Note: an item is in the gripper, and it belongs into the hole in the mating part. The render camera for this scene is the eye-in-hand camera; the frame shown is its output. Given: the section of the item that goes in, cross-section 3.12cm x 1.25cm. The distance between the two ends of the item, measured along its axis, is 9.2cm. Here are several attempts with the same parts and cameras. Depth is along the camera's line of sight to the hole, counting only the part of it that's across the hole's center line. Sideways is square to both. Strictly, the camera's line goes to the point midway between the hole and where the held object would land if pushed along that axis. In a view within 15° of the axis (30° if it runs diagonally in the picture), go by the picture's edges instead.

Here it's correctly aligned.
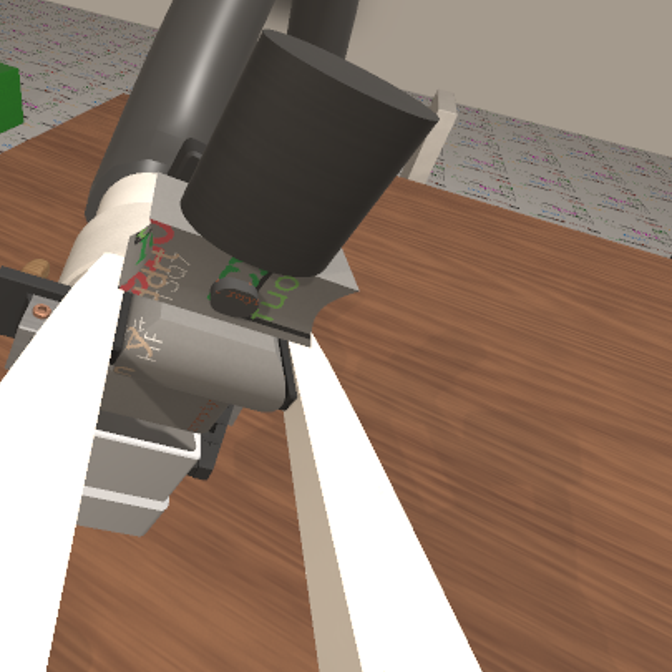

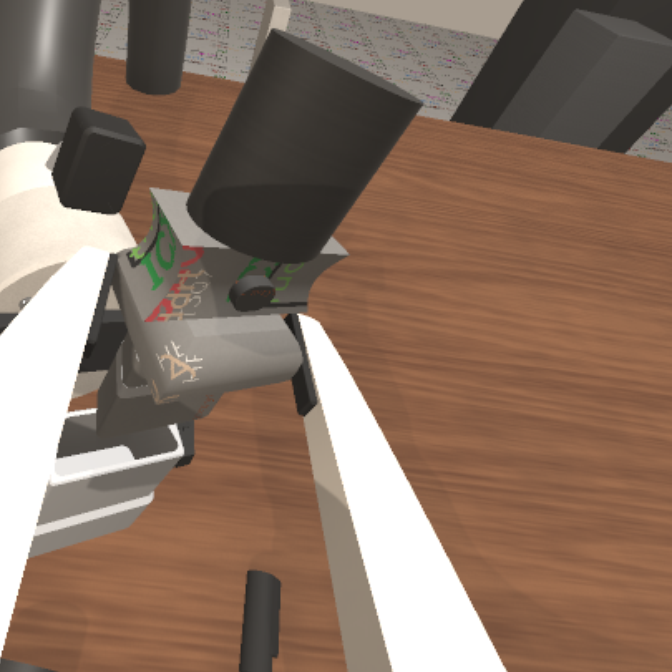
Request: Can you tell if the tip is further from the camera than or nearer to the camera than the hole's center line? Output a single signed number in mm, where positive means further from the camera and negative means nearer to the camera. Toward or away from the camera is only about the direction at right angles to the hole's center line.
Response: +6

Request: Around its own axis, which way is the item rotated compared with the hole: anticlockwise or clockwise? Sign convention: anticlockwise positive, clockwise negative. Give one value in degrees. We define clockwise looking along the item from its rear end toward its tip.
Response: +2

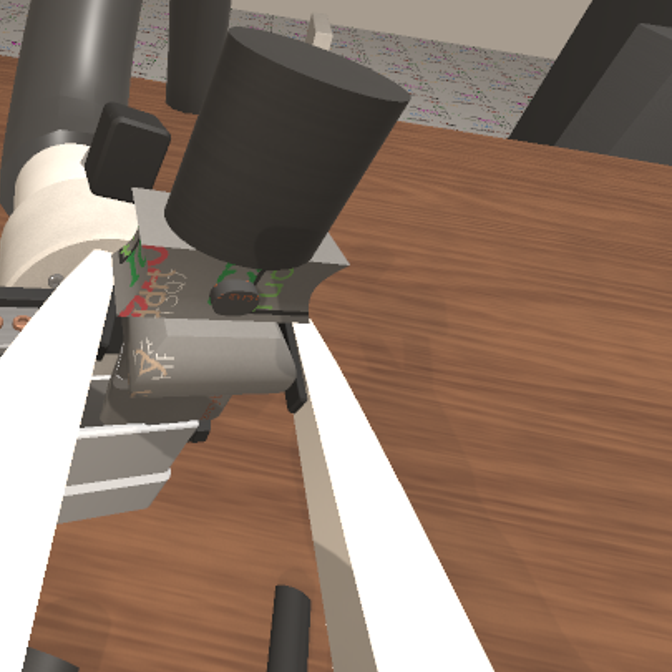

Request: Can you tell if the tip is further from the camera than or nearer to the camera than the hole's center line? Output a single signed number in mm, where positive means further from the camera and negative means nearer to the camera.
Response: +3

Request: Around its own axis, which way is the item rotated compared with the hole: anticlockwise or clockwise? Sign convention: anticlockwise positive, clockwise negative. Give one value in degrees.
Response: -3

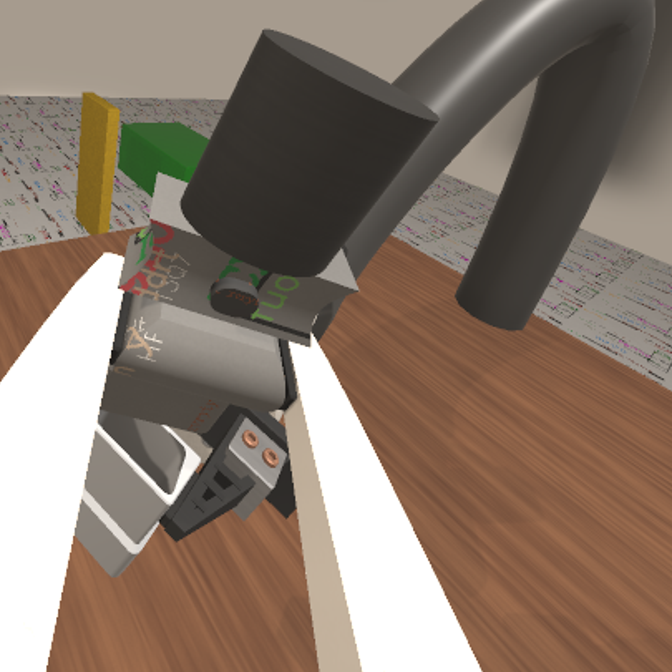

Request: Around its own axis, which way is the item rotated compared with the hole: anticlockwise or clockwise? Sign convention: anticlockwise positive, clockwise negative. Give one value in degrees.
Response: +33

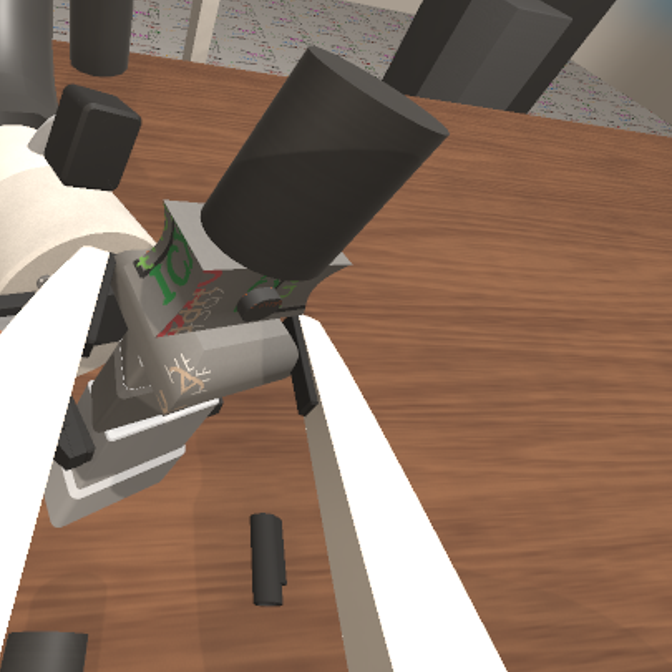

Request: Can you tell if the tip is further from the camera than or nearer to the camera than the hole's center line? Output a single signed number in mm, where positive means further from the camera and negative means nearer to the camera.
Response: -5

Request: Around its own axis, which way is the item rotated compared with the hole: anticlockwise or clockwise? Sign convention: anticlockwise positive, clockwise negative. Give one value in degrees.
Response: -1

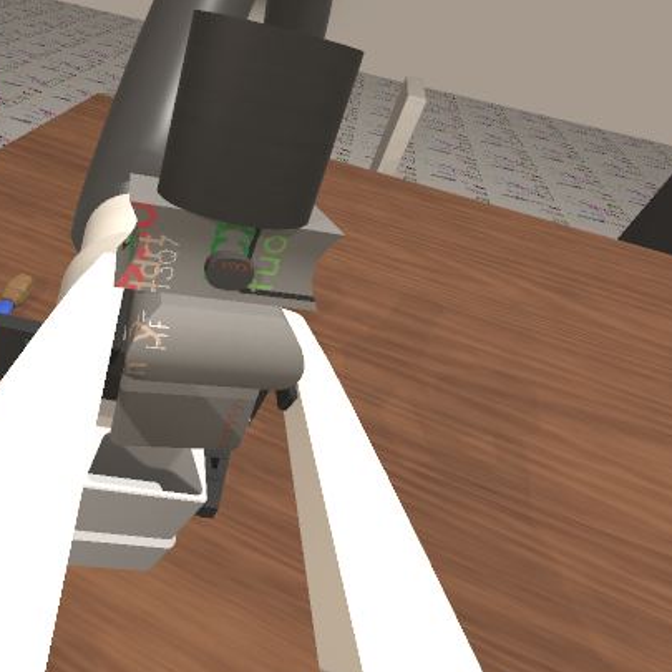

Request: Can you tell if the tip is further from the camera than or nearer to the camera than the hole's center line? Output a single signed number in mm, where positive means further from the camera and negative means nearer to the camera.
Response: -2

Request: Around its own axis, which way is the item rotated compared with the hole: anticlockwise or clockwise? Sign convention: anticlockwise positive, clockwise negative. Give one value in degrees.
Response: 0

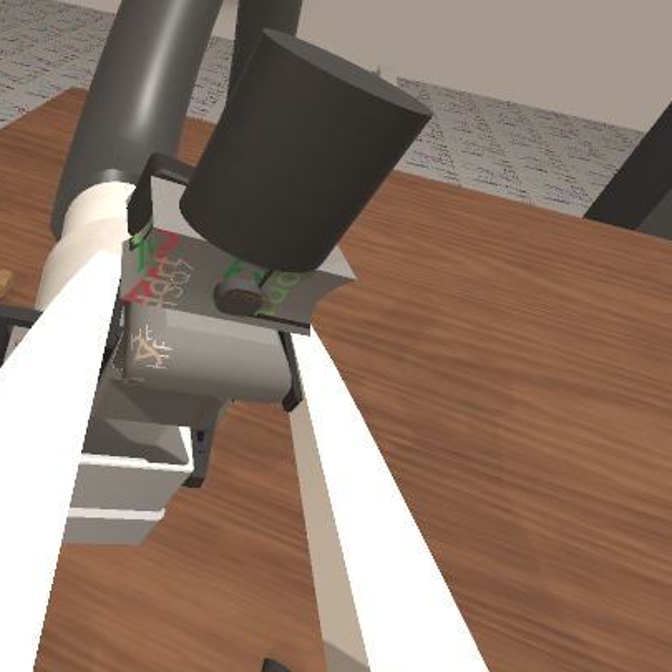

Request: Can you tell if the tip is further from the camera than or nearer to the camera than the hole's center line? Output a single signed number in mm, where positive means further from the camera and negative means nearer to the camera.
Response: -2

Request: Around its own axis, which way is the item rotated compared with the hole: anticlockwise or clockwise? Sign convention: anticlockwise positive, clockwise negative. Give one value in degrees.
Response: +1

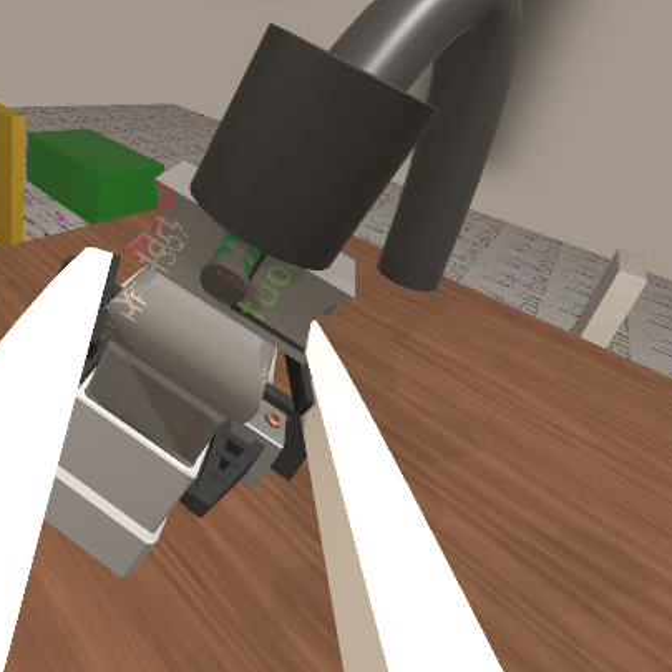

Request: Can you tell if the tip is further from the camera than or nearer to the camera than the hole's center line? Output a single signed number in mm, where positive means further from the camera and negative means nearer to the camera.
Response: 0

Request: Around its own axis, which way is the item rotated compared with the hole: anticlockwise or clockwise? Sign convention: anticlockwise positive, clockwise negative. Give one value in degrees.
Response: 0
